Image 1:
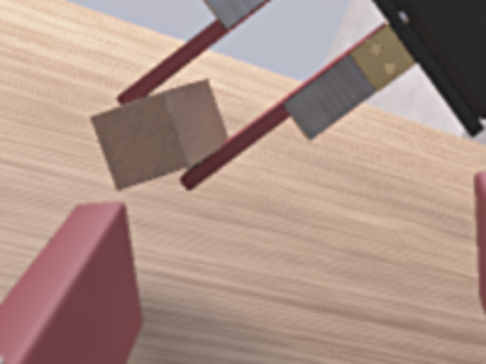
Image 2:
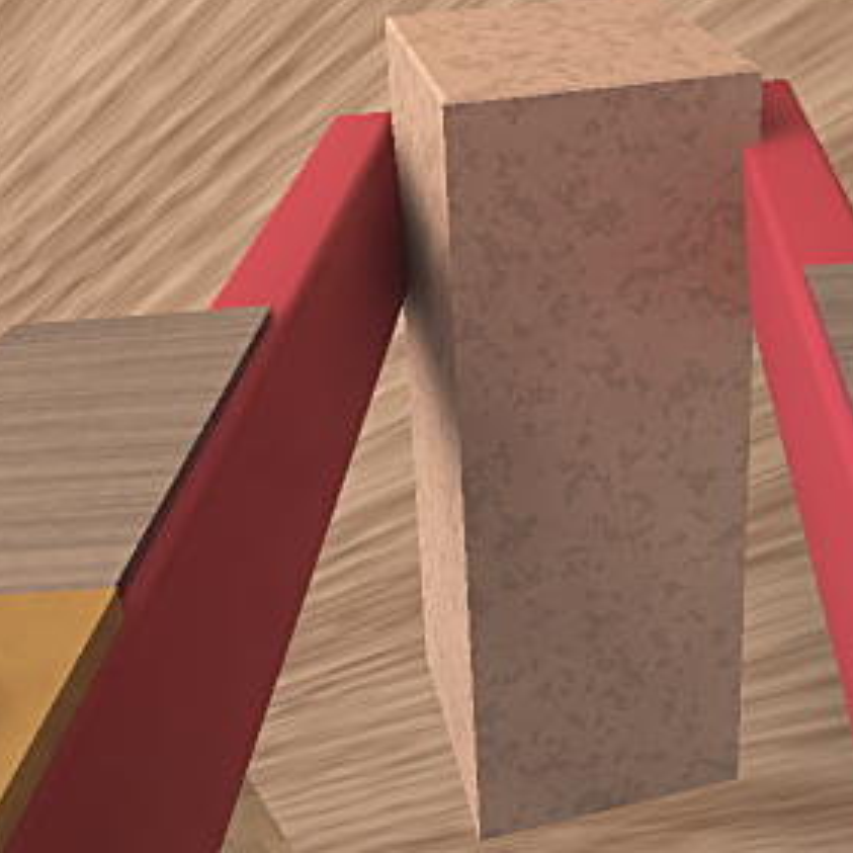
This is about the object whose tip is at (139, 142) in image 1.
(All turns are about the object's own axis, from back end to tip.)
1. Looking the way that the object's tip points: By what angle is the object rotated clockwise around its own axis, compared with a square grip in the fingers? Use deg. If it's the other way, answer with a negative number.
-18
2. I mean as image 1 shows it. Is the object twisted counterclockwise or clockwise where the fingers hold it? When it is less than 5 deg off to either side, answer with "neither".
Clockwise
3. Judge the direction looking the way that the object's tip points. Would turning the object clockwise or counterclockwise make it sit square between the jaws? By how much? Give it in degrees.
18 deg clockwise
